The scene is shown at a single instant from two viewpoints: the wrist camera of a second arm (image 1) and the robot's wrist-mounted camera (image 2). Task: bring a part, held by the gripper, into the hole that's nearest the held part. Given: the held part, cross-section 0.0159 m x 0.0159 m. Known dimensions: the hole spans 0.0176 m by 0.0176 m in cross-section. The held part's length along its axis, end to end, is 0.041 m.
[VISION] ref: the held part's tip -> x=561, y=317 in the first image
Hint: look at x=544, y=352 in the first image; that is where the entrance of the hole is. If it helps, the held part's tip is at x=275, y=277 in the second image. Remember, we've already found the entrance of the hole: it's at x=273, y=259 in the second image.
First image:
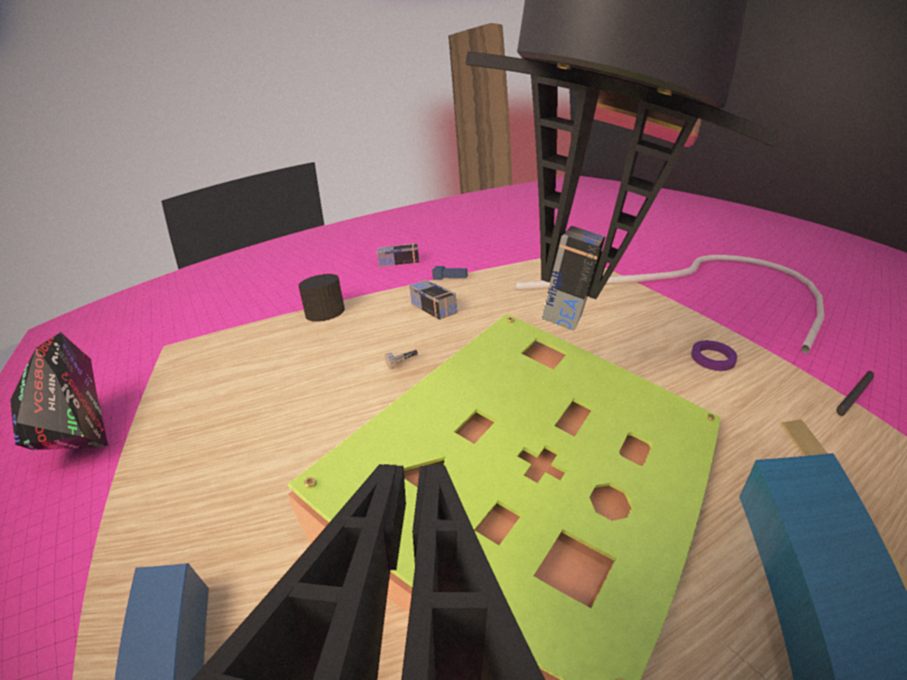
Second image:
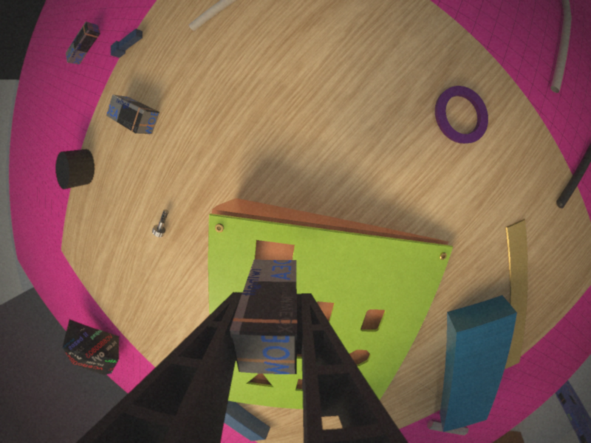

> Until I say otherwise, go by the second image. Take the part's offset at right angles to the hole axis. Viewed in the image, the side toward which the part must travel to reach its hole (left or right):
Left
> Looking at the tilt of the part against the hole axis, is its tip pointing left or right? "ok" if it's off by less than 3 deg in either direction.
ok
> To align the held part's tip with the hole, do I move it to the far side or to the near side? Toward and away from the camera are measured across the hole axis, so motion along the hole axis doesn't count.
Far side
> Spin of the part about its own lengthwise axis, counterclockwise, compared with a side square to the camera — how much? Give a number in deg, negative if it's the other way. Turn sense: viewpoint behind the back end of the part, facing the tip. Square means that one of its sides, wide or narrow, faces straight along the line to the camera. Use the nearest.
8.8
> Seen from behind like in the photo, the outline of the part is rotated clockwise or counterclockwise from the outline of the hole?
counterclockwise
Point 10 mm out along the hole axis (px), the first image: x=549, y=335
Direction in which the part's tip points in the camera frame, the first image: [-0.12, 0.80, 0.58]
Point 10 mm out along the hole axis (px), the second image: x=271, y=270
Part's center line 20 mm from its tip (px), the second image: x=271, y=308
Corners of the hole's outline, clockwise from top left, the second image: x=256, y=239, x=294, y=244, x=289, y=278, x=253, y=273
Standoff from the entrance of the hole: 20.2 mm
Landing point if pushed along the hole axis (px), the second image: x=278, y=255
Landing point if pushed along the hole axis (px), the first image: x=551, y=352
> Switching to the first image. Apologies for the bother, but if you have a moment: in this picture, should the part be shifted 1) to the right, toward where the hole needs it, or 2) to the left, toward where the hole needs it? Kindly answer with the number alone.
2
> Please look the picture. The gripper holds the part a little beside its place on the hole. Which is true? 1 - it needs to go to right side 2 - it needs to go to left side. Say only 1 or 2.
2
